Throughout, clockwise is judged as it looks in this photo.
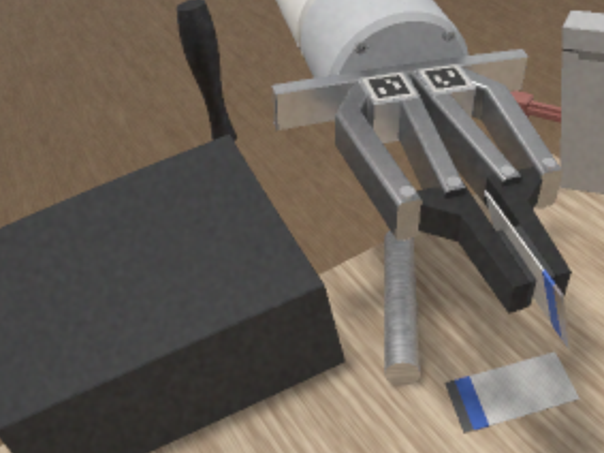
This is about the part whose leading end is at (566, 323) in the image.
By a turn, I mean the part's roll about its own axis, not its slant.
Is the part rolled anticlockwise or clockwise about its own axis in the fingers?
anticlockwise
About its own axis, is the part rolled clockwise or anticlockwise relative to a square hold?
anticlockwise
